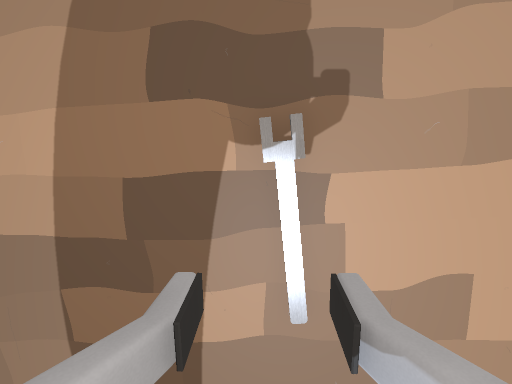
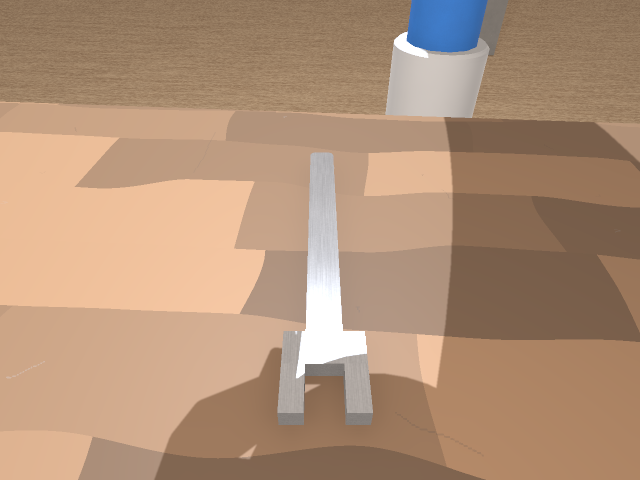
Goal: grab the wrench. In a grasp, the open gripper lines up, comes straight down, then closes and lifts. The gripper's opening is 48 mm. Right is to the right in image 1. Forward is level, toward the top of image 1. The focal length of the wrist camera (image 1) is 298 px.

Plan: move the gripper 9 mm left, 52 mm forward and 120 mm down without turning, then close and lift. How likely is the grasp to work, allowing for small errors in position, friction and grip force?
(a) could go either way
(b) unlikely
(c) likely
b

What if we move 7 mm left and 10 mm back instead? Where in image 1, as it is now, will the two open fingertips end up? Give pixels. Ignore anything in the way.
(186, 314) and (310, 315)

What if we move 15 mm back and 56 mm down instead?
(223, 262) and (307, 263)
